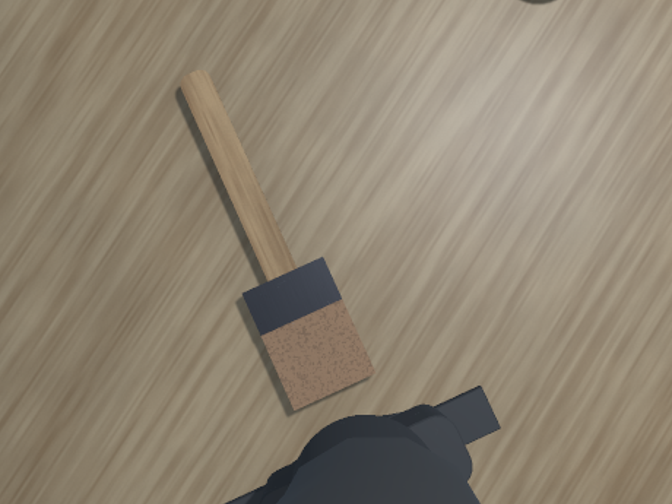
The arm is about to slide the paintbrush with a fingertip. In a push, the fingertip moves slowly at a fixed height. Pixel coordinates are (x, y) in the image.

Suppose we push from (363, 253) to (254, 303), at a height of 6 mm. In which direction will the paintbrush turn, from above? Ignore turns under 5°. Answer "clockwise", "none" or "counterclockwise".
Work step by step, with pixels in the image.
In the image, it goes mostly left.
The center of mass is at (279, 267).
The push's line passes below the center of mass.
Pushing left, below the center of mass, turns it clockwise.
Answer: clockwise
